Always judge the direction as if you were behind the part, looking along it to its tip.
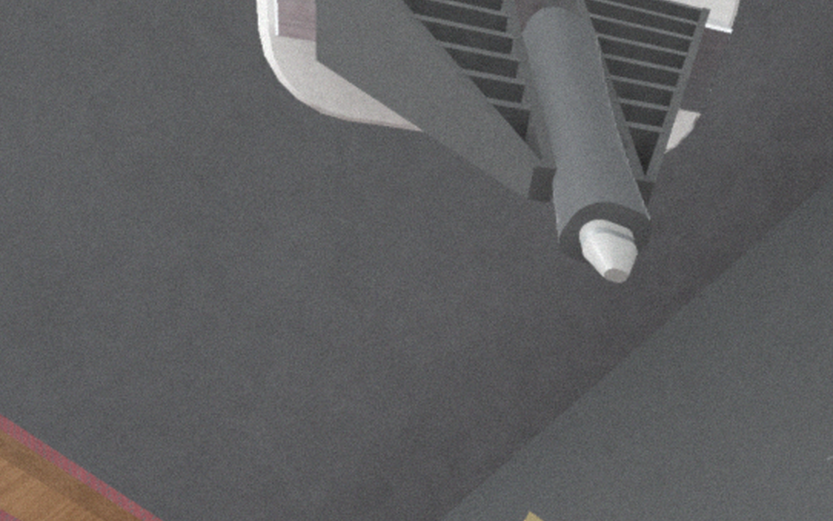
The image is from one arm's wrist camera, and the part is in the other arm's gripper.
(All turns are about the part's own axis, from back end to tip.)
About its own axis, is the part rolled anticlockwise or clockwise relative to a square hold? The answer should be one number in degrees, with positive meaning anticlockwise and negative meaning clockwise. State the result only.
15
